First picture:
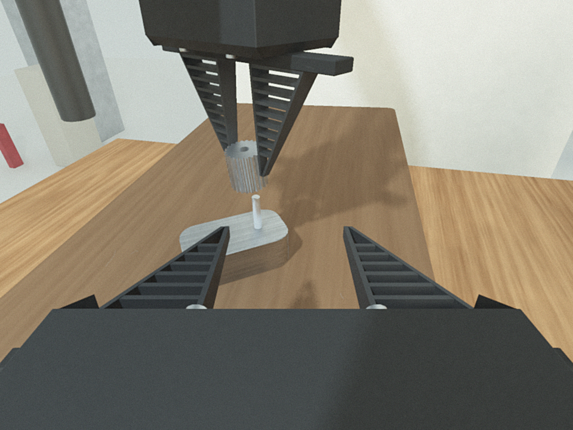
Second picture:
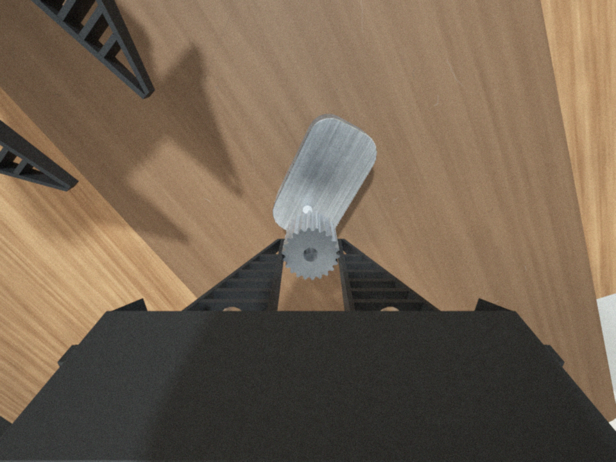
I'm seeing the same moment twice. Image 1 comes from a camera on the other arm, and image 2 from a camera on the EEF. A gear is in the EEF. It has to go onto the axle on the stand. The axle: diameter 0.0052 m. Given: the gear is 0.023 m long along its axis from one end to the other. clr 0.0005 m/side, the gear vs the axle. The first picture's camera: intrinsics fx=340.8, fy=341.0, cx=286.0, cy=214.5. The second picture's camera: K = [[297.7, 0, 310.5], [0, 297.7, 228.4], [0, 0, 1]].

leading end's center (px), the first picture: (250, 182)
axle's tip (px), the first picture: (255, 196)
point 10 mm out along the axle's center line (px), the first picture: (254, 182)
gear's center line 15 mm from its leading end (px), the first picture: (246, 161)
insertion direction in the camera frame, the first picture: [0.02, 0.83, 0.56]
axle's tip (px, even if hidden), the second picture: (306, 227)
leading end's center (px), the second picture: (311, 233)
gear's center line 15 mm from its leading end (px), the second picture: (310, 246)
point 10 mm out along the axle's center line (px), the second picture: (306, 236)
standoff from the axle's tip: 9.8 mm
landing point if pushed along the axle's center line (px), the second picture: (311, 224)
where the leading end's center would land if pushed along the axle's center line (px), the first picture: (251, 196)
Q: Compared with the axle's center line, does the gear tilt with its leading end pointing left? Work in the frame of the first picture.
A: no
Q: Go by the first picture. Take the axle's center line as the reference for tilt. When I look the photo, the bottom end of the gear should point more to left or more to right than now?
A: left
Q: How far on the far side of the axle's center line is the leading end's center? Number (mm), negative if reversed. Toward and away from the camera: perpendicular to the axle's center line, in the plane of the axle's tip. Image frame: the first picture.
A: +0.4
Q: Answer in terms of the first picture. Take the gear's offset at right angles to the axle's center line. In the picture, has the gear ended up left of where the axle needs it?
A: Yes
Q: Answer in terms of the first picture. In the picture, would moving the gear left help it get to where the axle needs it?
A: No
